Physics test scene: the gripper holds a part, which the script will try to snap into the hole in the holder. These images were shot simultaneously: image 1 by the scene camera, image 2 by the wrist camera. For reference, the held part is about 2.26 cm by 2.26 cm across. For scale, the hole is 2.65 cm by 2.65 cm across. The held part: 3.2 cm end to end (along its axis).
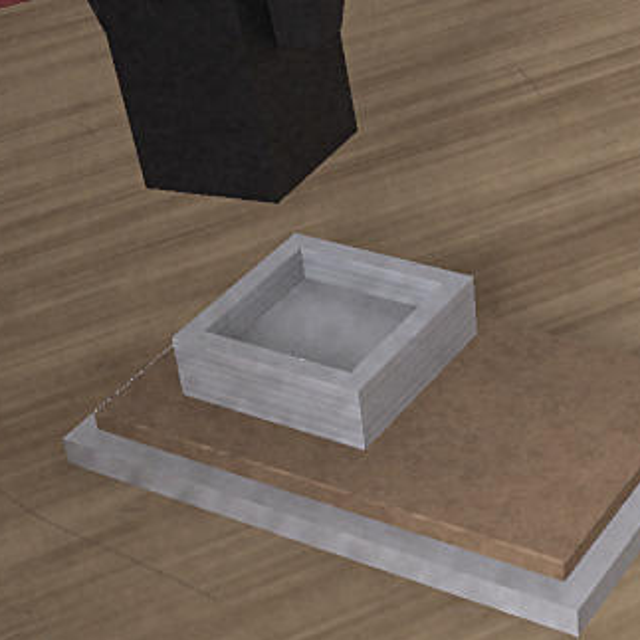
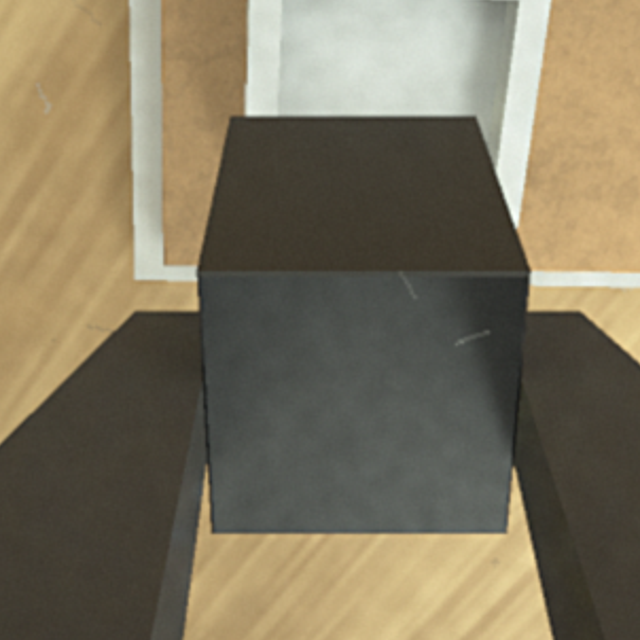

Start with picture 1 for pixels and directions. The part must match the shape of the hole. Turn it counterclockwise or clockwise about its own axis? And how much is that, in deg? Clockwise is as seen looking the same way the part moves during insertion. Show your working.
Across its leading end, its midline runs from x=189, y=153 to x=319, y=167
Matched to the hole, that would run from x=192, y=151 to x=317, y=169
So it's rolled about 3° counterclockwise
=> Clockwise, 3 degrees

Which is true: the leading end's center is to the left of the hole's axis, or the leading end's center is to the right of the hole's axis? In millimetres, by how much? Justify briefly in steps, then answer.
Leading end at x=253, y=160, hole at x=324, y=306
Gap along the axis ≈ 25.2 mm
Pushed straight in, it lands at x=275, y=307
Its miss has a component of 48.8 px left
Scale that way ≈ 6.51 px/mm
Offset = 48.8 / 6.51 = 7.5 mm
=> Left, 7.5 mm

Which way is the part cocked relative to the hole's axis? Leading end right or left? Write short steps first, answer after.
Leading end at x=253, y=160
20 mm back along its center line: x=224, y=29
If it were straight, that would be at x=233, y=30
The difference has a component of 8.9 px left
At about 7.26 px/mm, that's 8.9 / 7.26 = 1.2 mm
Its tail end leans asin(1.2 / 20) = 3° that way, so its leading end points right
=> Right

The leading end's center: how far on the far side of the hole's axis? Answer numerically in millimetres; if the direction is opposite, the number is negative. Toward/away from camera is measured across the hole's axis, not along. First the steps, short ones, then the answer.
Picture 1: leading end at x=253, y=160, hole at x=324, y=306
Picture 2: leading end at x=351, y=225, hole at x=392, y=109
Let g be the gap along the axis, d the offset away from picture 1's camera, and s the offset to the right in picture 1
s ≈ -7.5 mm
In picture 1 it looks 22.2 mm out along the axis: 0.85 g + 0.53 d + 0.01 s = 22.2
In picture 2 it looks 8.9 mm out along the axis: 0.36 g - 0.91 d - 0.21 s = 8.9
Solving: g = 25.0 mm, d = 1.9 mm
=> 1.9

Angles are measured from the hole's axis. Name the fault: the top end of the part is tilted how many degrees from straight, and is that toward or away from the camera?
3 degrees away from the camera

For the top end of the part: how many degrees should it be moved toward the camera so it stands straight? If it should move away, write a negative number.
+3°

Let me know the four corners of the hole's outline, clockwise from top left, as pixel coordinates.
x=204, y=331, x=300, y=247, x=442, y=283, x=350, y=372

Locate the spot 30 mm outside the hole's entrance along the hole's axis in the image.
x=301, y=129

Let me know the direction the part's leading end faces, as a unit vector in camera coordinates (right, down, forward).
[0.15, 0.80, 0.59]

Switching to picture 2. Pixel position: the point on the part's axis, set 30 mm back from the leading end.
x=360, y=399

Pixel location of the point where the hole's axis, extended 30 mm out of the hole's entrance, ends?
x=434, y=217

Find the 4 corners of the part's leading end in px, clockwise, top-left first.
x=230, y=114, x=475, y=114, x=462, y=327, x=238, y=327

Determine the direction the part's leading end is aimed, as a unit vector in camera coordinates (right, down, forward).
[0.00, -0.45, 0.89]

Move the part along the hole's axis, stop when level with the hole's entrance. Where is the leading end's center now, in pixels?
x=330, y=134

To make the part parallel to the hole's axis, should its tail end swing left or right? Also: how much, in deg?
Right, 4 degrees

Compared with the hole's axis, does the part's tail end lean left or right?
Left
